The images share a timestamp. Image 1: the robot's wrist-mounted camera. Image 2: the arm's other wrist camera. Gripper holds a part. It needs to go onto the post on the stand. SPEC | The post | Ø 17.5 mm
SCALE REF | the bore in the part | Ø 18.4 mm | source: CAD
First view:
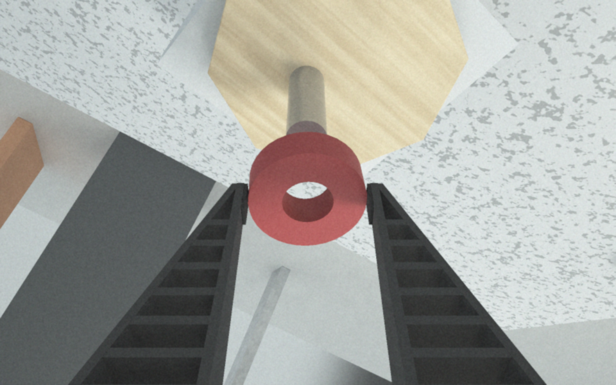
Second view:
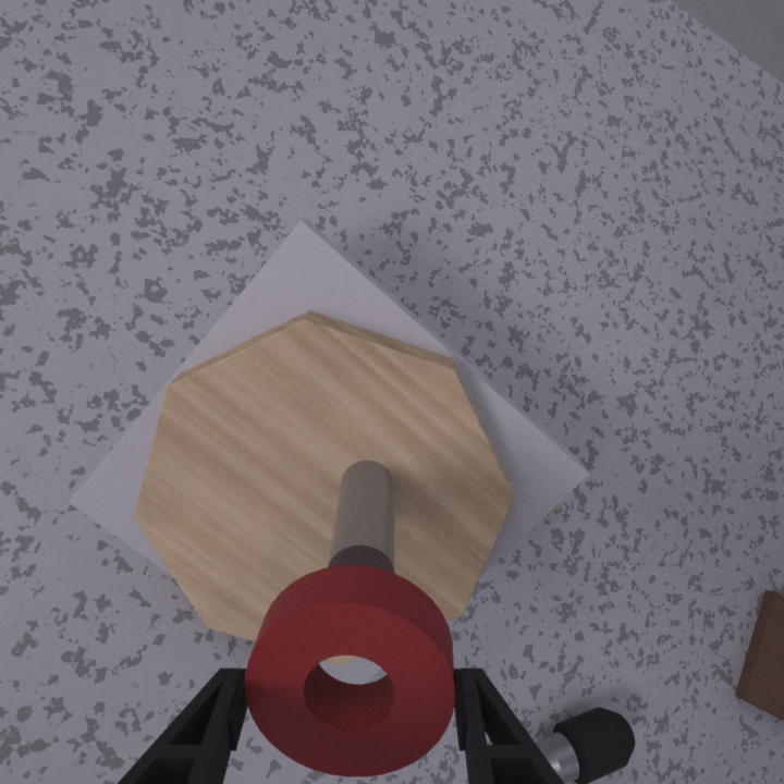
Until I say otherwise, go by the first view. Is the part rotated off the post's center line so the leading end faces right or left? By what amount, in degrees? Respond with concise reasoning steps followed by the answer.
Leading end at (305, 179)
10 mm back along its center line: (307, 196)
If it were straight, that would be at (305, 195)
The difference has a component of 1.5 px right
At about 2.78 px/mm, that's 1.5 / 2.78 = 0.5 mm
Its tail end leans asin(0.5 / 10) = 3° that way, so its leading end points left
Answer: 3 degrees left
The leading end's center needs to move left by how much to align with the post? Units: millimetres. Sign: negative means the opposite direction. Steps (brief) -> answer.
Leading end at (305, 179), post at (306, 138)
Gap along the axis ≈ 28.6 mm
Pushed straight on, it lands at (306, 138)
Its miss has a component of 0.5 px left
Scale that way ≈ 2.4 px/mm
Offset = 0.5 / 2.4 = 0.2 mm
Answer: -0.2
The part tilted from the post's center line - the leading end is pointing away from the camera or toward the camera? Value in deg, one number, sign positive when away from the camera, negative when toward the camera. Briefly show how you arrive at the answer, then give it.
If it were straight, the part would be seen about 36° from end-on
It's seen about 37° from end-on
Its tail end leans 37 - 36 = 1° away from the camera, so its leading end points toward the camera
Answer: -1
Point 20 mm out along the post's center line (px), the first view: (306, 166)
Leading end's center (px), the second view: (356, 649)
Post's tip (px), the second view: (360, 575)
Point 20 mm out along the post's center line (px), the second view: (357, 624)
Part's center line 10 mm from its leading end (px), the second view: (351, 681)
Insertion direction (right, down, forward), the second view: [0.00, -0.32, 0.95]
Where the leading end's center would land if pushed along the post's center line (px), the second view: (361, 575)
